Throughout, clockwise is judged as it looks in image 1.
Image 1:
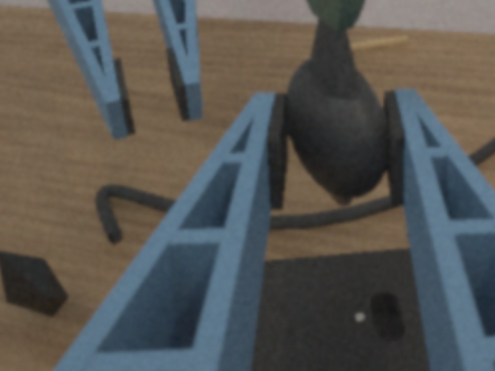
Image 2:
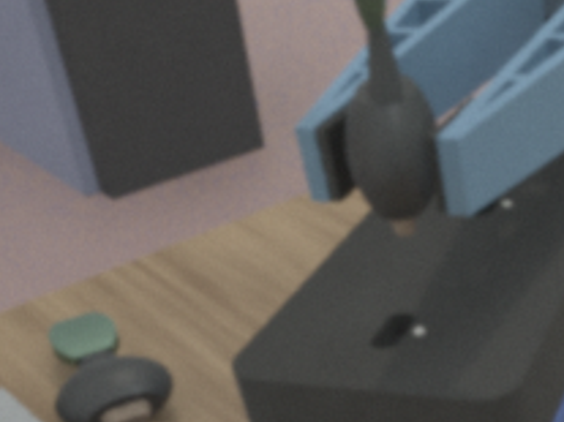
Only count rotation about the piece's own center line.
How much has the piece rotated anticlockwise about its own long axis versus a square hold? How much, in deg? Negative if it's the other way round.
27
